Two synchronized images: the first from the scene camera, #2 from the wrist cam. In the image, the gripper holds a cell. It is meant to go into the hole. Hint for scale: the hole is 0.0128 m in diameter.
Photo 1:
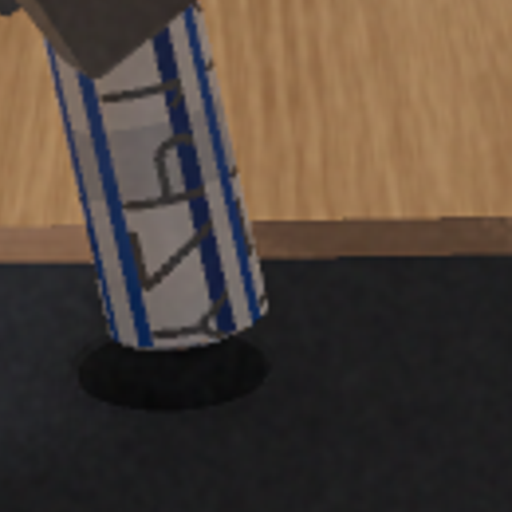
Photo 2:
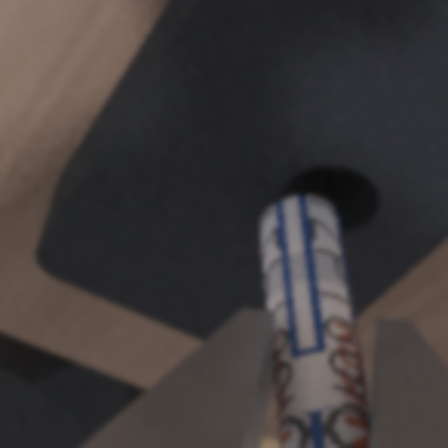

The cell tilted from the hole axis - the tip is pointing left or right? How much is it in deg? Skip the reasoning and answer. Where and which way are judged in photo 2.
Left, 9°
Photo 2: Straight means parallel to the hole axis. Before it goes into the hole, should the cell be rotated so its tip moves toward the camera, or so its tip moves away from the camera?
It should be rotated so its tip moves toward the camera.
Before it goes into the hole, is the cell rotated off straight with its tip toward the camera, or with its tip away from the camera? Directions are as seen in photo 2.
It's rotated with its tip away from the camera.
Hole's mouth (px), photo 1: (172, 364)
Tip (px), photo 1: (189, 323)
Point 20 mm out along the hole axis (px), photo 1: (146, 87)
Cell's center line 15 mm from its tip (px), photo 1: (140, 106)
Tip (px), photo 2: (300, 224)
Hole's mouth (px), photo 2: (331, 202)
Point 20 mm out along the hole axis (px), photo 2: (321, 319)
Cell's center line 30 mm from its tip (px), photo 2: (322, 408)
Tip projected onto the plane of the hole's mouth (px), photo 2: (302, 198)
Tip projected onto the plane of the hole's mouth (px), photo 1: (195, 387)
